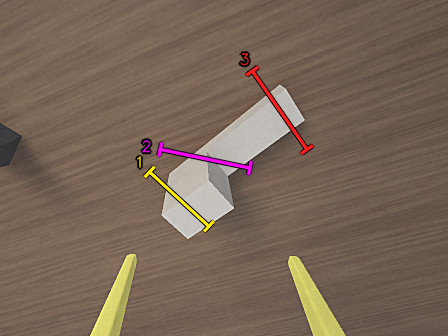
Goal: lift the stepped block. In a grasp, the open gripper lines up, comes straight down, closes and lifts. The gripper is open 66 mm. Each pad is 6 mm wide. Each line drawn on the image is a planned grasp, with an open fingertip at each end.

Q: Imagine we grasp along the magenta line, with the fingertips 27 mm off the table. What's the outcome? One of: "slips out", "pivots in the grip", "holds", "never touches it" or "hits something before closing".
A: slips out
